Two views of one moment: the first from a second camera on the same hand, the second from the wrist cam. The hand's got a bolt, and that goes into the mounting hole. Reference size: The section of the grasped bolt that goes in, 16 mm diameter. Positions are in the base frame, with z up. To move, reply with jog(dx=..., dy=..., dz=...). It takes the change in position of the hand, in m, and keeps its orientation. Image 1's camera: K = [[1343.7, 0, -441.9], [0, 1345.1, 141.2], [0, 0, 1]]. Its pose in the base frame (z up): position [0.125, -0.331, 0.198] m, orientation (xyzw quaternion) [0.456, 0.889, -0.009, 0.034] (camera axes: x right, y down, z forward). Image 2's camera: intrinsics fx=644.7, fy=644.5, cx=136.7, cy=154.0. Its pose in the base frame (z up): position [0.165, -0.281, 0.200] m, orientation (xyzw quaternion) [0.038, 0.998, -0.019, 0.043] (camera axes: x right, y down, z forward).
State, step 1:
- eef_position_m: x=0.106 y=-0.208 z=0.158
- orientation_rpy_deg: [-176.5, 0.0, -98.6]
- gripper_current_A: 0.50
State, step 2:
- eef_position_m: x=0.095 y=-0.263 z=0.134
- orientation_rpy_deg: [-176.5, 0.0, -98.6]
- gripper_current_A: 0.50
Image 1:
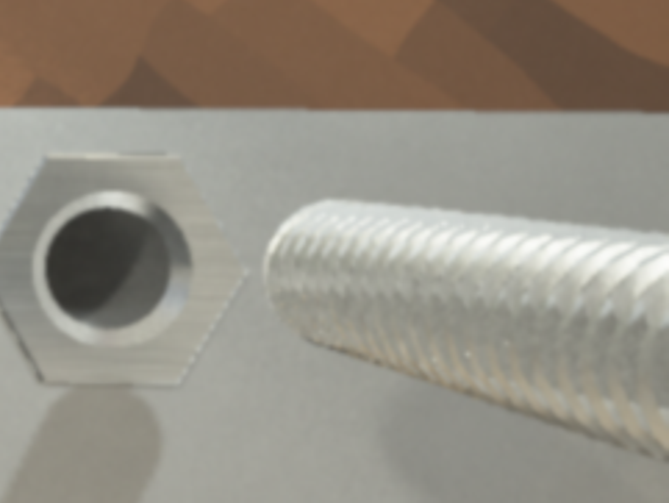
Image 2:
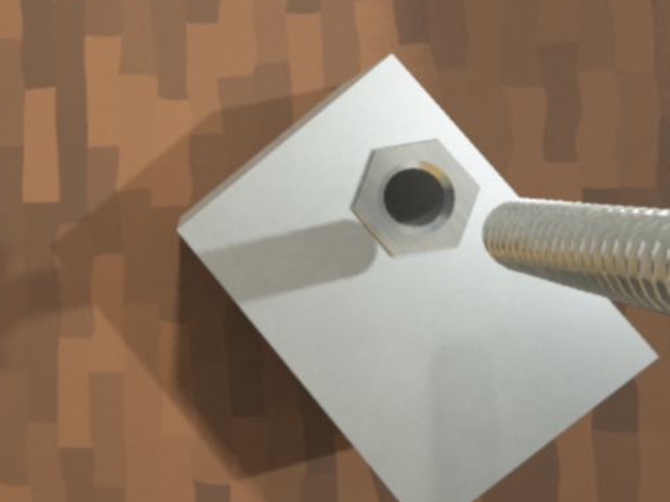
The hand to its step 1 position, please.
jog(dx=0.011, dy=0.055, dz=0.024)
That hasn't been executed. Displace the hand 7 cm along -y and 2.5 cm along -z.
jog(dx=0.000, dy=-0.070, dz=-0.025)
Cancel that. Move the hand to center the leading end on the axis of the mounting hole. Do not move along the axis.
jog(dx=0.010, dy=-0.008, dz=0.000)
